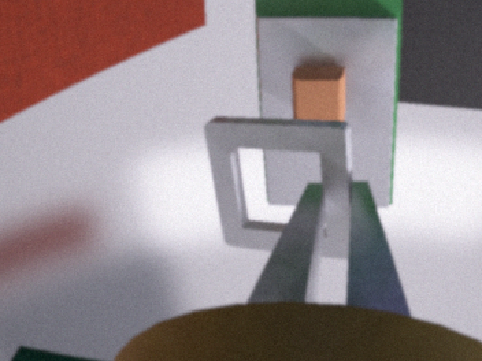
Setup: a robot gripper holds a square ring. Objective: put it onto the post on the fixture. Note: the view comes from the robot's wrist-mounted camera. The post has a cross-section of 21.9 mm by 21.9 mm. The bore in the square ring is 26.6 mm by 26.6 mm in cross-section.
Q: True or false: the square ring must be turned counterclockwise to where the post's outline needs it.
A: False
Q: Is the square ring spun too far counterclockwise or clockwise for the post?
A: Counterclockwise
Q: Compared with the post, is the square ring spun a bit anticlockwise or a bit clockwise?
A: anticlockwise
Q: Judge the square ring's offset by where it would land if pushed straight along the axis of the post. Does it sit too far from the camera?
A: Yes.
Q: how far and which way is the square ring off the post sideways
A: 3.5 mm left
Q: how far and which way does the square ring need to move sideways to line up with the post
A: 3.5 mm right
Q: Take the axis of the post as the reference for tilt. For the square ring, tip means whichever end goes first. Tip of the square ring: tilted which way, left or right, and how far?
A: 11.3° to the right
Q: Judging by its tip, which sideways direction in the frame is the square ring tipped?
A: Right
